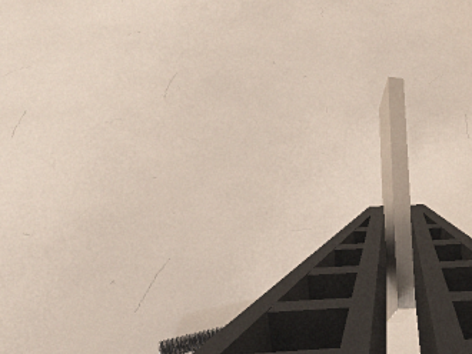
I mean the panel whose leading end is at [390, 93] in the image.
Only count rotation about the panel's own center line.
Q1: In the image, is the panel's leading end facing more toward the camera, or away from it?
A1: away
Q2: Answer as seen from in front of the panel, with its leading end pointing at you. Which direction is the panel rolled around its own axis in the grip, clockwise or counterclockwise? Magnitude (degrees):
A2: counterclockwise, 12°
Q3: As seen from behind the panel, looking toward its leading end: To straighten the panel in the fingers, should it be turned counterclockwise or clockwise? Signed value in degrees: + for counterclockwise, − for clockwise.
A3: 12
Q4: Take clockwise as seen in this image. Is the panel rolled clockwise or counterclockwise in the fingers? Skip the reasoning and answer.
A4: clockwise
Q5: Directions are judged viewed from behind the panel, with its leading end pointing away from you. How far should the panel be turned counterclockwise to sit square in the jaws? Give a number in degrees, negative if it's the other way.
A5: 12
